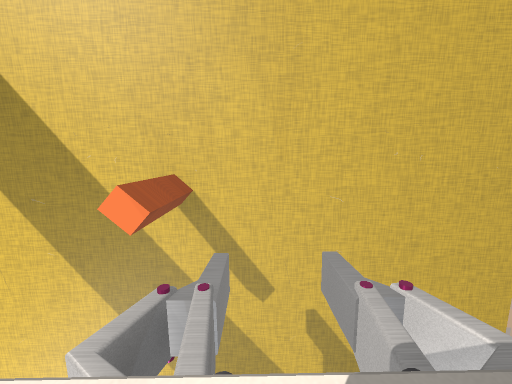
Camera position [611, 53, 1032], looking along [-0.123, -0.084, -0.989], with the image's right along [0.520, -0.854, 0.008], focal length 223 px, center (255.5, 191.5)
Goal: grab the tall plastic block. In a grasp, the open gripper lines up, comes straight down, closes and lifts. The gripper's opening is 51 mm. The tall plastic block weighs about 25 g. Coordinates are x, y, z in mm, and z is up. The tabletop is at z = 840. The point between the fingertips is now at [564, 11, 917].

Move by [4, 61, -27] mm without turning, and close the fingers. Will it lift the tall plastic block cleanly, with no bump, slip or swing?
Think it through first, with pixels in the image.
Open fingertips: [155, 201] and [234, 200]
Their height above the table: 50 mm
Way in: a finger hits the tall plastic block at [130, 233].
Answer: No.

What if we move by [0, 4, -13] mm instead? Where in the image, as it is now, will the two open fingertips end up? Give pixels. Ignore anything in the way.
[225, 258] and [309, 257]

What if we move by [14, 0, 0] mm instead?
[242, 252] and [335, 251]

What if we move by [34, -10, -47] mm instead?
[271, 210] and [339, 209]

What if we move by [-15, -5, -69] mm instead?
[234, 248] and [293, 247]

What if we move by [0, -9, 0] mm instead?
[243, 280] and [334, 279]

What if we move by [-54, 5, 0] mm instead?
[174, 343] and [262, 341]

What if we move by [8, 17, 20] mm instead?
[201, 263] and [314, 261]
